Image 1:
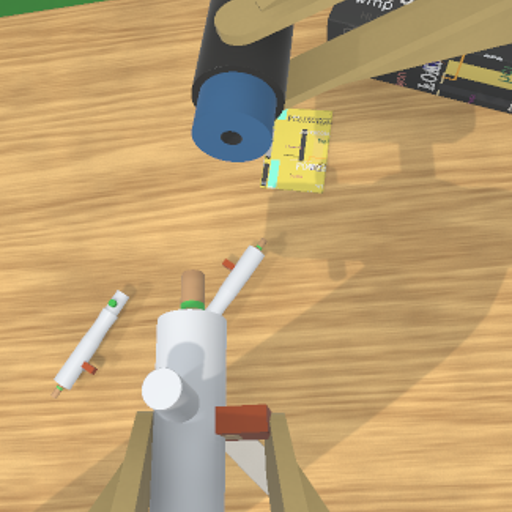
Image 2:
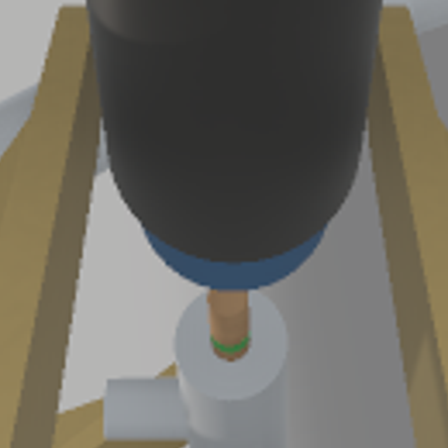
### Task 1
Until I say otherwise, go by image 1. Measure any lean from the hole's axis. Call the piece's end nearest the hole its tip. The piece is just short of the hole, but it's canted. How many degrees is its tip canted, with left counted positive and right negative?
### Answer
+8°
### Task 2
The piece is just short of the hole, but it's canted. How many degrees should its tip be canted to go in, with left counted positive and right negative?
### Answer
-8°
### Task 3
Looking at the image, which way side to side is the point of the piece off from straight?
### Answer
Left
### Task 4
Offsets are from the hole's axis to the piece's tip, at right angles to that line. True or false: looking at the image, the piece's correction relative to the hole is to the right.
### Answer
True
